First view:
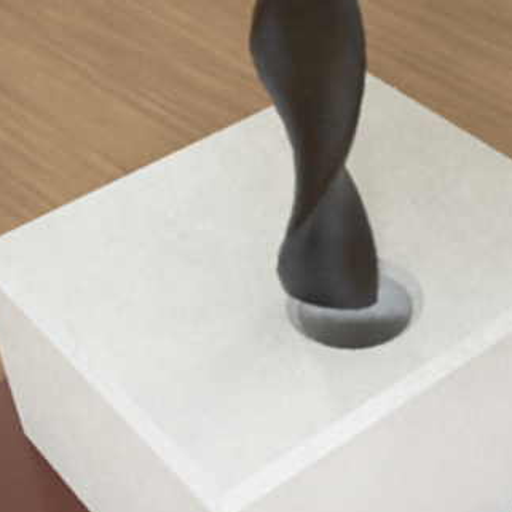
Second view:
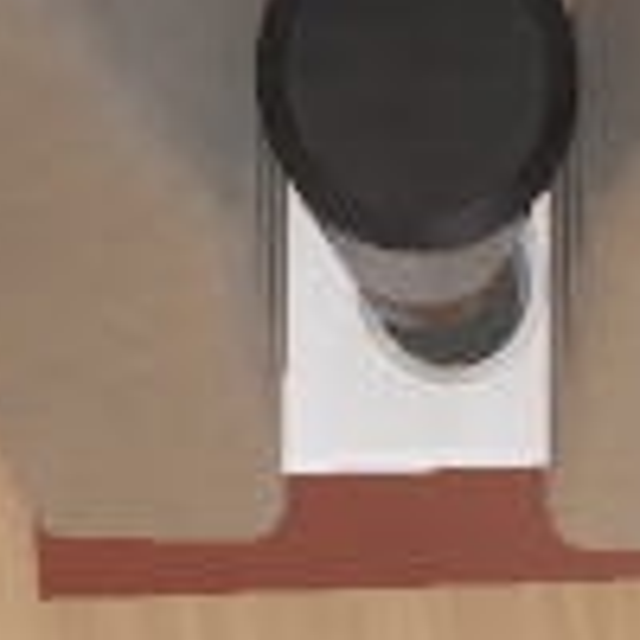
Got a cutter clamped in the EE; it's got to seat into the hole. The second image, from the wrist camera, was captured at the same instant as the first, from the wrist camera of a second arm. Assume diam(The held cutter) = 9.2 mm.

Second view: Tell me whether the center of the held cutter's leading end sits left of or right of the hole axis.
Left
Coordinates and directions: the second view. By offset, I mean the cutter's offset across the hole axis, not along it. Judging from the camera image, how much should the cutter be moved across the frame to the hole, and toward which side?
1.8 mm toward the right
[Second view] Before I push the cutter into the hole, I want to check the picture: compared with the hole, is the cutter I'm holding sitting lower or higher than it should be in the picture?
higher
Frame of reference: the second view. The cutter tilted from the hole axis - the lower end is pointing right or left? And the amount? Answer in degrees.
0°
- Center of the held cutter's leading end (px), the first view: (329, 293)
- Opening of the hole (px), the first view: (354, 300)
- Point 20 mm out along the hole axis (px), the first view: (342, 119)
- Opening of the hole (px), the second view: (451, 281)
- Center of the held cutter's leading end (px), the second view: (422, 258)
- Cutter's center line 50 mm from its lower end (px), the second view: (421, 202)
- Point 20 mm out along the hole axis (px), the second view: (455, 265)
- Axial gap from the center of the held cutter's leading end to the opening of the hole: 1.2 mm
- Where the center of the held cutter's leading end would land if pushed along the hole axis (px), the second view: (422, 259)
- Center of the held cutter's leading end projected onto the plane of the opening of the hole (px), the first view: (330, 302)
